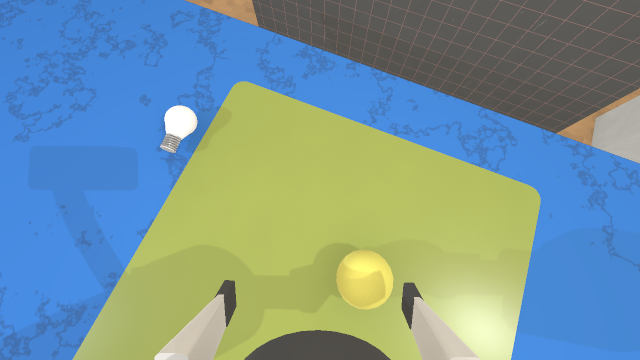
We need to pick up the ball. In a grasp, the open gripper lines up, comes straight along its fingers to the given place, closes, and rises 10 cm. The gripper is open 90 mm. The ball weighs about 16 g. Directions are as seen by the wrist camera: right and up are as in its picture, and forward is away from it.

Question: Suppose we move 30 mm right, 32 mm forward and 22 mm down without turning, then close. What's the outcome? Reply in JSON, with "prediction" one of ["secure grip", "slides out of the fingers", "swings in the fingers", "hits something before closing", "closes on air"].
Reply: {"prediction": "slides out of the fingers"}

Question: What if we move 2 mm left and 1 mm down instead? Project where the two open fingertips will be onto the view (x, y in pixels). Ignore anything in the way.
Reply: (232, 295) and (398, 297)

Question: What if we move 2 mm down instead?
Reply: (235, 296) and (401, 298)
